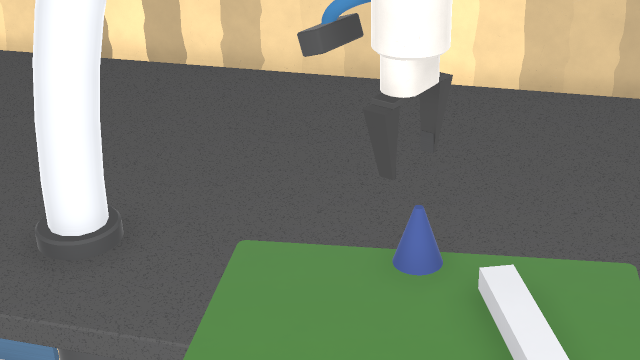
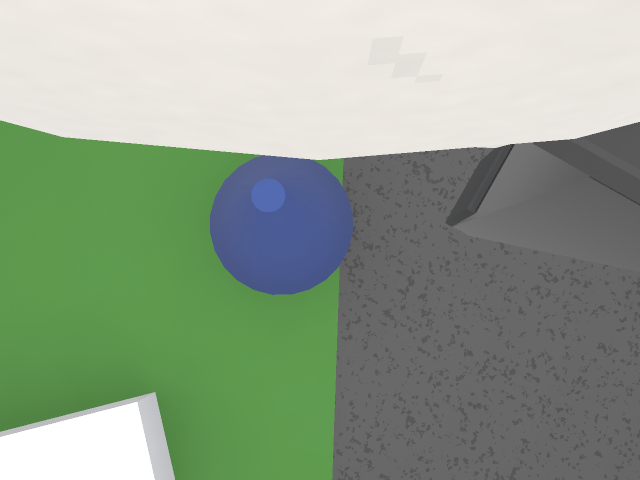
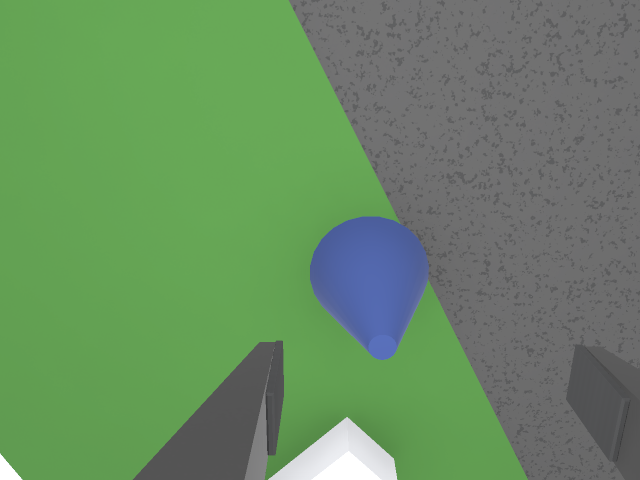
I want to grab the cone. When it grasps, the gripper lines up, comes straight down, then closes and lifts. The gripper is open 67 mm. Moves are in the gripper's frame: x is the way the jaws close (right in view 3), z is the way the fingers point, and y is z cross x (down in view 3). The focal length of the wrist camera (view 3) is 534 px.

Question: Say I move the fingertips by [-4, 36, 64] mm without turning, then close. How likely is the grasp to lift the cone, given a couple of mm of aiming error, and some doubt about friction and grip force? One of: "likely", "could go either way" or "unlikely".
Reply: unlikely

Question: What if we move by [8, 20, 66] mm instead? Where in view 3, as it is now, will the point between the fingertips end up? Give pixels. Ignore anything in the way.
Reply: [414, 319]

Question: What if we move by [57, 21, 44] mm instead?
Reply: [574, 353]
